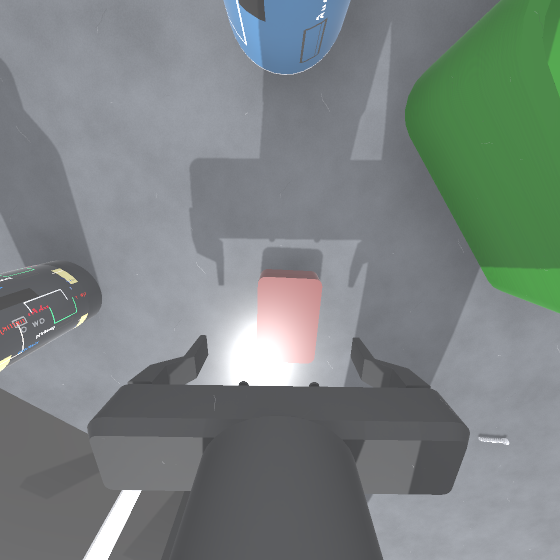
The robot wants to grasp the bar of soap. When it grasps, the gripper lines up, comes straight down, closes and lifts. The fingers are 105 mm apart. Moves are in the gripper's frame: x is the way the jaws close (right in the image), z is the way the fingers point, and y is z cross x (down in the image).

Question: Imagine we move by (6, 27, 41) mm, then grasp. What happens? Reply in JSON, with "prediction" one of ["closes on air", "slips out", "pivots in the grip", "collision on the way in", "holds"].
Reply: {"prediction": "holds"}

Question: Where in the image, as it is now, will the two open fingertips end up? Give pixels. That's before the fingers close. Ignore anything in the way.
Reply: (230, 344) and (342, 345)

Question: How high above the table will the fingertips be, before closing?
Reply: 6 mm

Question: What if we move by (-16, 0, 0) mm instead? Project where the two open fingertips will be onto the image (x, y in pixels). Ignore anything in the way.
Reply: (185, 345) and (329, 347)

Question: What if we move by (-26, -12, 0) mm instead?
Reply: (169, 329) and (317, 331)

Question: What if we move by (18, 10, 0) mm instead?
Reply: (232, 357) and (374, 359)

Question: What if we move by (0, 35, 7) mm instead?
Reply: (214, 377) and (344, 379)

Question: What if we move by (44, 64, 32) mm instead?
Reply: (270, 384) and (380, 386)

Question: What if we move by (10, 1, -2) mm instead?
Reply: (221, 348) and (367, 350)

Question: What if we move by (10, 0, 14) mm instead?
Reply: (225, 335) and (359, 337)
